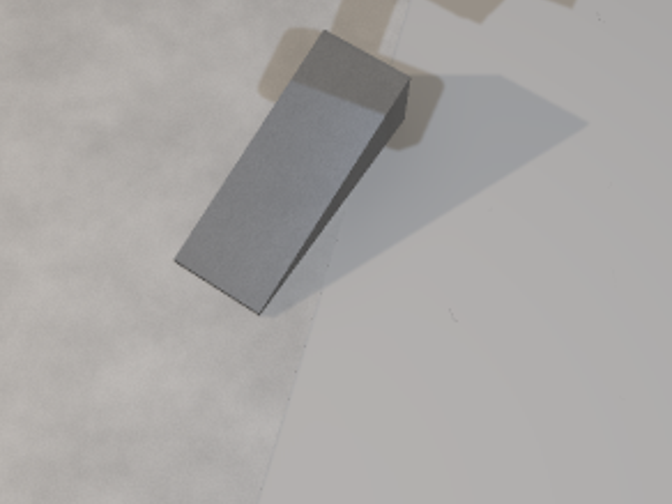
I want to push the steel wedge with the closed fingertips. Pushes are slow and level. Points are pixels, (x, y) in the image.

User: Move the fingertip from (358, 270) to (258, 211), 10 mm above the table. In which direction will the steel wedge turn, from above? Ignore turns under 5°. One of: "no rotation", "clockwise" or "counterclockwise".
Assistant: clockwise
